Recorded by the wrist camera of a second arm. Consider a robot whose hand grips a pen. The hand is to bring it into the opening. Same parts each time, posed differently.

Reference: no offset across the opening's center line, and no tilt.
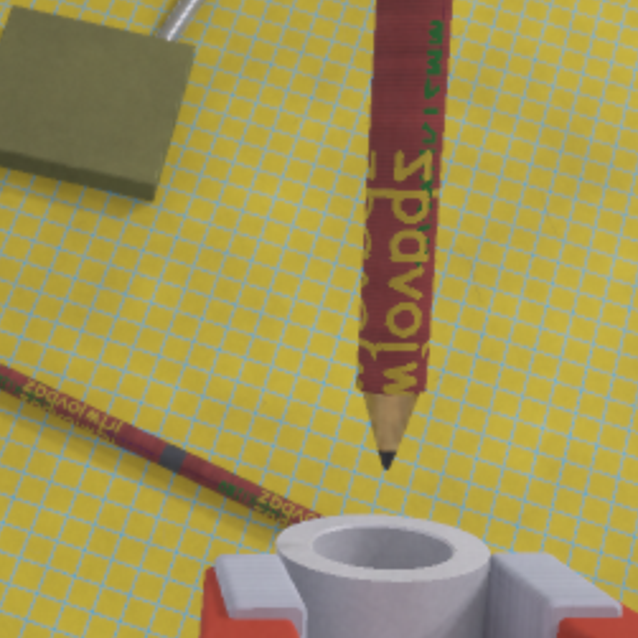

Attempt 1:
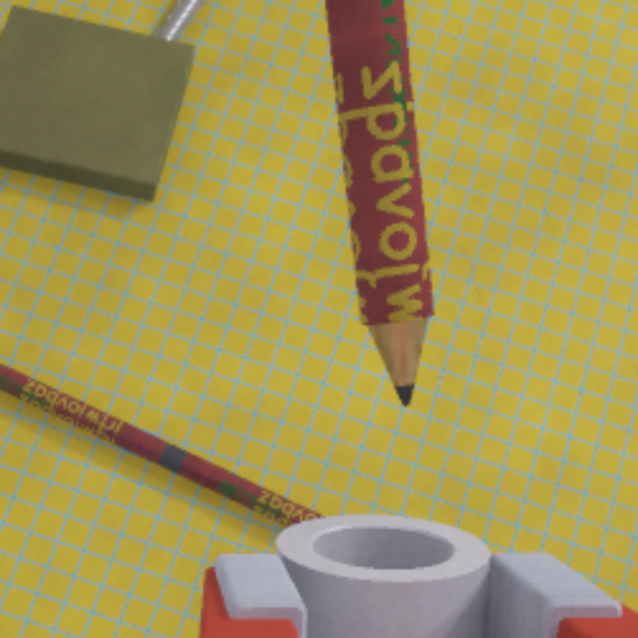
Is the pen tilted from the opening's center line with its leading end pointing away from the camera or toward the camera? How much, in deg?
toward, 3.0°
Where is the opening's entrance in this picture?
(381, 545)
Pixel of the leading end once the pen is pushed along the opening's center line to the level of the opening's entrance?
(396, 560)

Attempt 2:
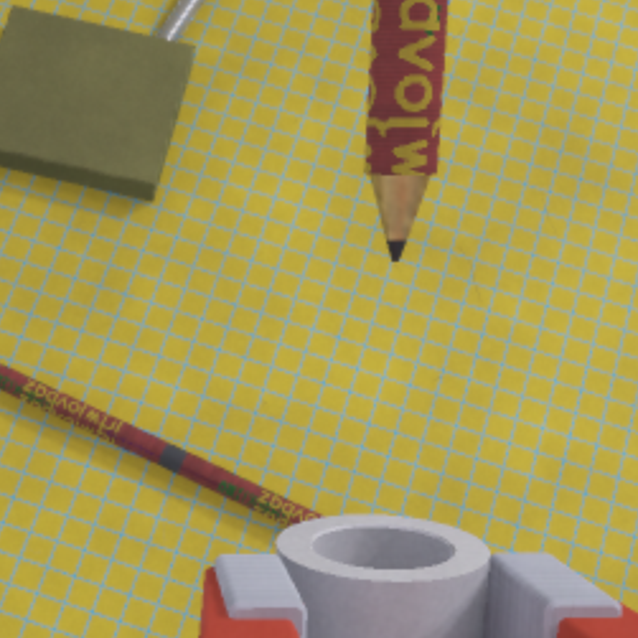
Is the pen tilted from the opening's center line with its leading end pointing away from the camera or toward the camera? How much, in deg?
0.0°
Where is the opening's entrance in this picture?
(381, 545)
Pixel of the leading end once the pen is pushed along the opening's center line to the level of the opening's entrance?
(378, 540)

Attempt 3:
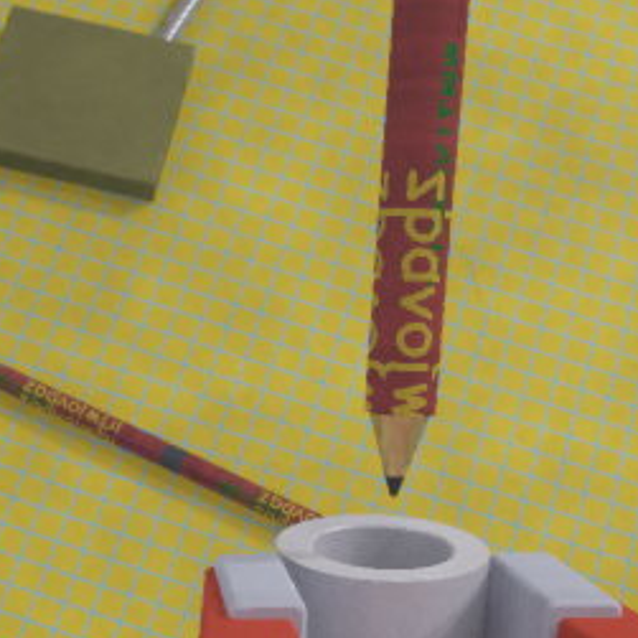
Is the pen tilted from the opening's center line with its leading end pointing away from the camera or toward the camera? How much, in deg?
toward, 6.4°
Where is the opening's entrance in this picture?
(381, 545)
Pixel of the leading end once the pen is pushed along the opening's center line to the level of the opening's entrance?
(389, 556)

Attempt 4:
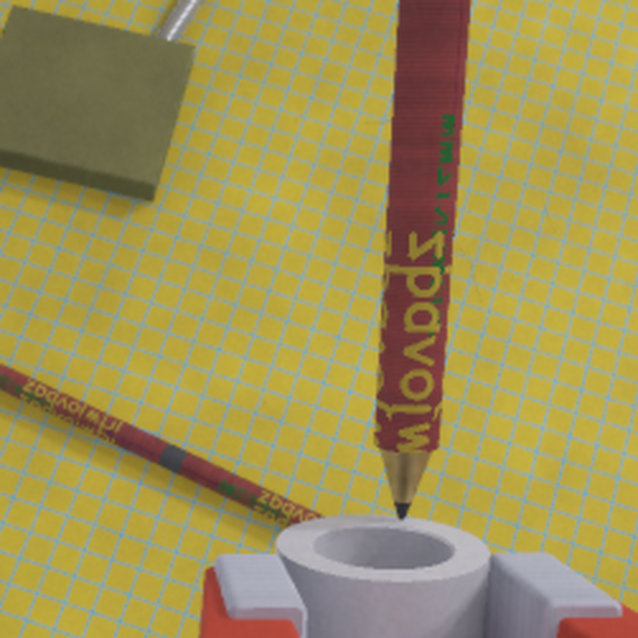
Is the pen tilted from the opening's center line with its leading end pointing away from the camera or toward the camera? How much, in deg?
0.0°
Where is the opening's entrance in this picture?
(381, 545)
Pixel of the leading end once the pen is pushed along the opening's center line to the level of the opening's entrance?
(401, 520)

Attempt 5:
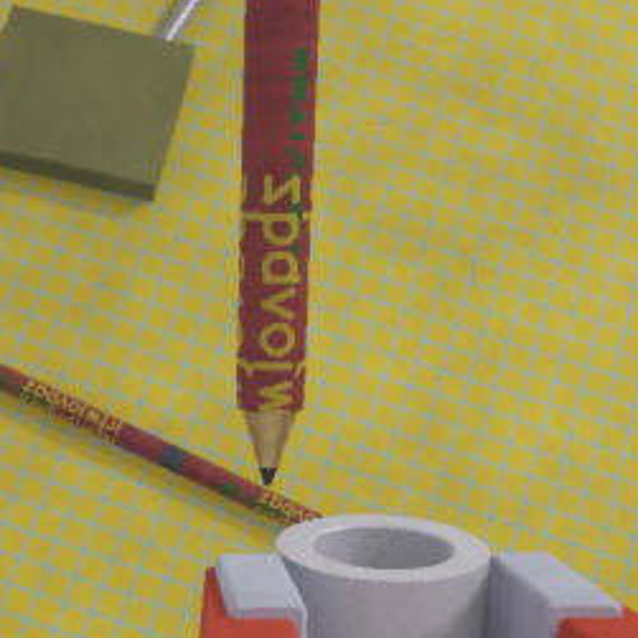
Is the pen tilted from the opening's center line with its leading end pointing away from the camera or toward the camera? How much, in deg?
toward, 0.3°
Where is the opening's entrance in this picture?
(381, 545)
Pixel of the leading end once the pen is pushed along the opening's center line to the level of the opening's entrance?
(265, 539)
